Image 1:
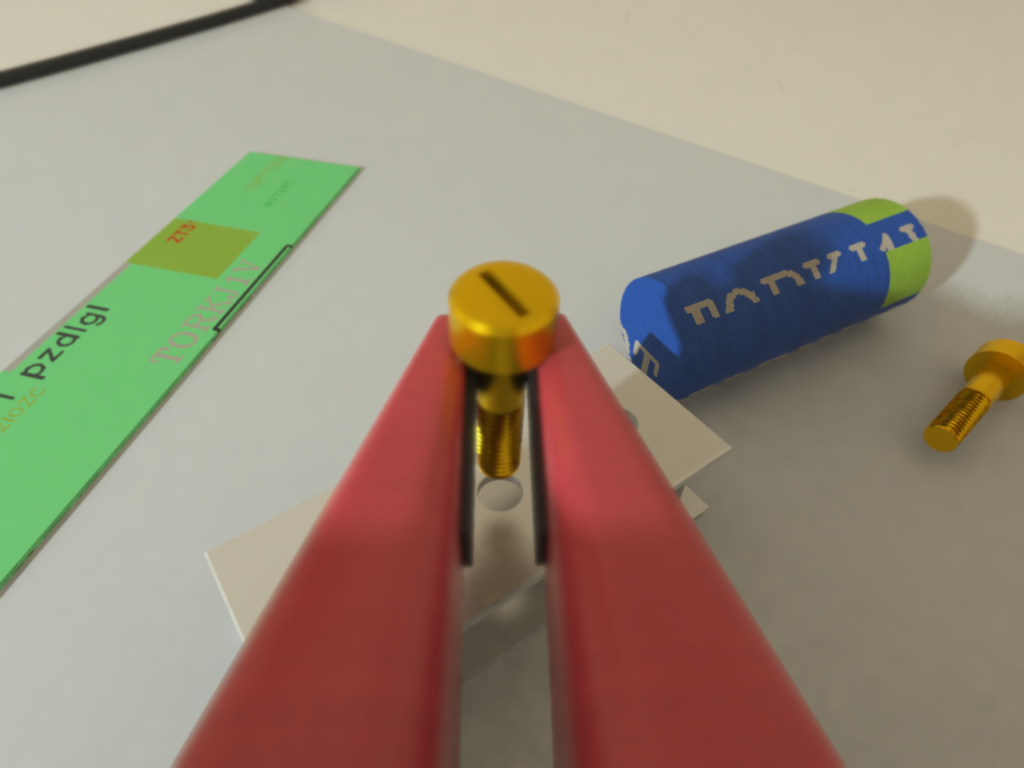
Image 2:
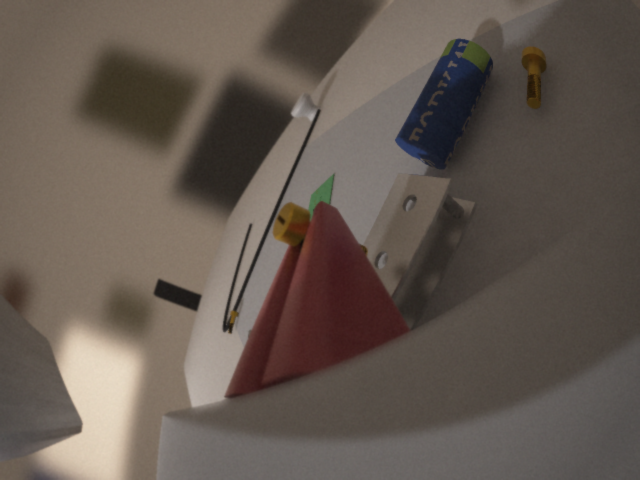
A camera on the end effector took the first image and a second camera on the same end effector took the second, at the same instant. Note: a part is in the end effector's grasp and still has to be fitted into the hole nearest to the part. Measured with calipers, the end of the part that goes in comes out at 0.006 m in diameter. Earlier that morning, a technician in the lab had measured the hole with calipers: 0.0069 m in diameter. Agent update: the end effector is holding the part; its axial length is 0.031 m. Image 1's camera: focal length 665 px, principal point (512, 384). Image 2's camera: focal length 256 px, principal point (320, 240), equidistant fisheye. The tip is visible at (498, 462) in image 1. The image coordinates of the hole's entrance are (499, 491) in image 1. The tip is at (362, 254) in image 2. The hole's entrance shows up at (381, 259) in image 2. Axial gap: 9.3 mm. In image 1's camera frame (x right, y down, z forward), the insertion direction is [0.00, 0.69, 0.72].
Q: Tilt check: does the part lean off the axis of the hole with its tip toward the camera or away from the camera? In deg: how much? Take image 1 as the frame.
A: 3° away
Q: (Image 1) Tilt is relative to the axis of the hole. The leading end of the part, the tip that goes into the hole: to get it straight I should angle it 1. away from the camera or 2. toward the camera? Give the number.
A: 2
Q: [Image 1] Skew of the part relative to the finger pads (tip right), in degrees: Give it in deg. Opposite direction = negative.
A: -2
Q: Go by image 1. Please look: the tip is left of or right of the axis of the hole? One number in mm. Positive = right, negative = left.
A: -0.1
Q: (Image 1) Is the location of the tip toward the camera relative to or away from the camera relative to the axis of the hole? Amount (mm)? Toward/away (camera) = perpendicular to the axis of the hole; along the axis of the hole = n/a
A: 1.5 mm toward
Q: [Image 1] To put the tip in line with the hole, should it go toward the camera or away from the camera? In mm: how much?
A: 1.5 mm away
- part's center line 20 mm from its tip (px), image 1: (501, 363)
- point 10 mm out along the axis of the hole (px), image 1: (499, 449)
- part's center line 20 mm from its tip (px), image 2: (312, 233)
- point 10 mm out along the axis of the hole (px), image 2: (360, 250)
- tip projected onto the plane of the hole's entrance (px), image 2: (381, 263)
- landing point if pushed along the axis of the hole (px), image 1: (499, 500)
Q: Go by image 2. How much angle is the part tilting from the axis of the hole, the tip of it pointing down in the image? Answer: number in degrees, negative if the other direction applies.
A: -1
